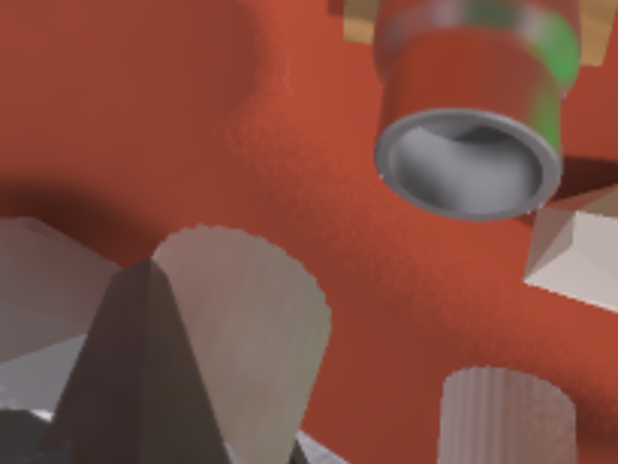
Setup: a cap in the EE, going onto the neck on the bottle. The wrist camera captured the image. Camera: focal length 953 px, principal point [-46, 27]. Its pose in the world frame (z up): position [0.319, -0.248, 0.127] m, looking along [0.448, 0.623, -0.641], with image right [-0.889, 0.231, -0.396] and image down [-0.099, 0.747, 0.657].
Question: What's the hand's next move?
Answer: Tilt the cap's rear end 6° to the right and 11° further from the camera, pivoting on its leading end. Move the cap 22.9 mm to the right and 27.0 mm nearer to the camera. Then push it straight on.
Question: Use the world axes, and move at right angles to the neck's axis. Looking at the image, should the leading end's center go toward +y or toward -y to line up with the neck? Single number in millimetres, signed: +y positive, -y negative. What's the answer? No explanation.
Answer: -25.2
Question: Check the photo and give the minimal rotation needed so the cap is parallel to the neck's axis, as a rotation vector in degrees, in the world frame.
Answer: [-11, -5, 0]
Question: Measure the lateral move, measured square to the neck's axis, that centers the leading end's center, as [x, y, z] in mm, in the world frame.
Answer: [-24.9, -25.2, 0.0]
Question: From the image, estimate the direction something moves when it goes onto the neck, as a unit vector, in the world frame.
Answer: [0.00, 0.00, -1.00]
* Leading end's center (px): [237, 296]
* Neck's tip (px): [463, 169]
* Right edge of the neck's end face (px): [559, 187]
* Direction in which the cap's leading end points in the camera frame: [0.51, -0.49, 0.70]
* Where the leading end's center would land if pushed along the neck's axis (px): [247, 256]
